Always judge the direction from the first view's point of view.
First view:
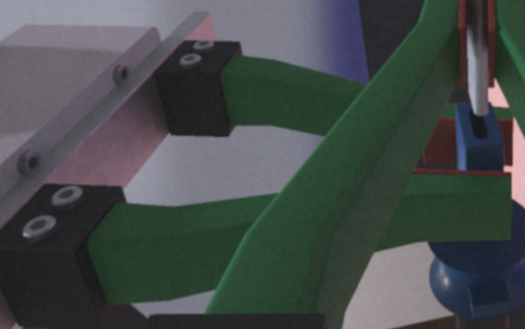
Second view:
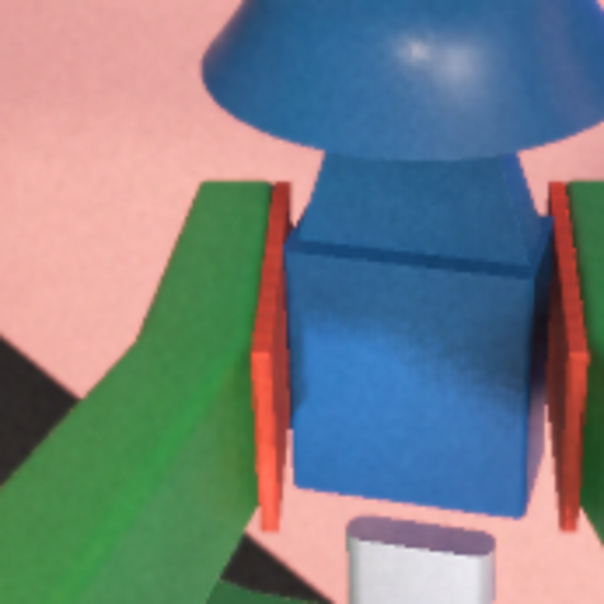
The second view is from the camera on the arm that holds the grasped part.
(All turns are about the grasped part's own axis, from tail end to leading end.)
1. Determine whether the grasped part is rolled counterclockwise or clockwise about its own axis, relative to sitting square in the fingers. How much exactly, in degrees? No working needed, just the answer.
Counterclockwise, 13 deg

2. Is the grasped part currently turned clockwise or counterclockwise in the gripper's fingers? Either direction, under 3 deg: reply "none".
Counterclockwise
